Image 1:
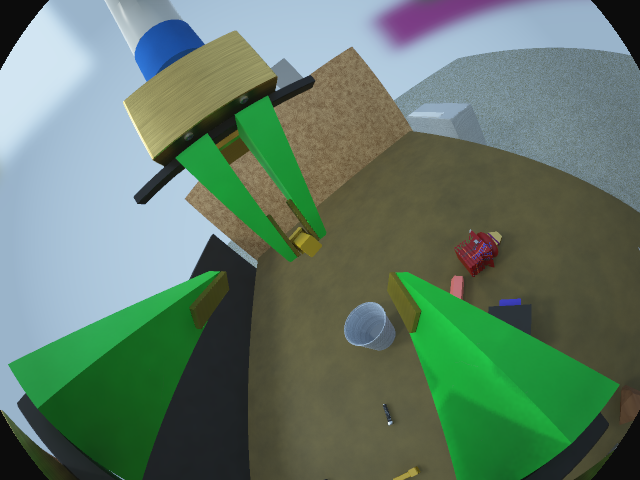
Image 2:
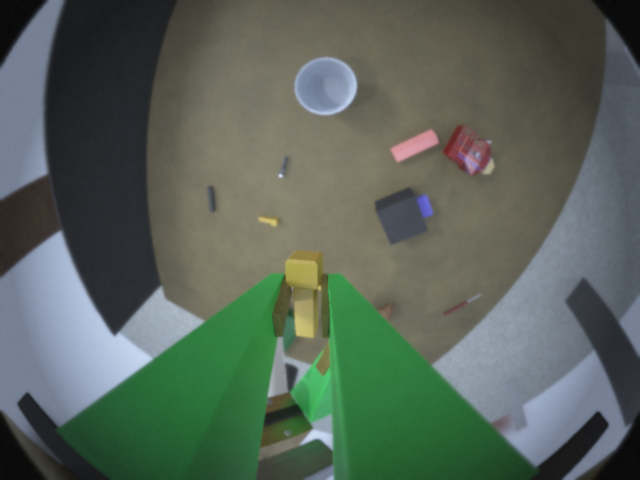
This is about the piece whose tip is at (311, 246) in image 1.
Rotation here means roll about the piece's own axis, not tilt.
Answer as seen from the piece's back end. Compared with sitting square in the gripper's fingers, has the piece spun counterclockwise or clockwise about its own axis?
Clockwise
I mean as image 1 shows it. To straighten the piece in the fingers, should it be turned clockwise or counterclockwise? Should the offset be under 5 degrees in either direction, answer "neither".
Clockwise
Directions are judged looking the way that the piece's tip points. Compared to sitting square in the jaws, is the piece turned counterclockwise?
No
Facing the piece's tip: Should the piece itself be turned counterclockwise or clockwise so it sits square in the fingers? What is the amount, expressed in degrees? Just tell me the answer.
Clockwise, 10.9 degrees
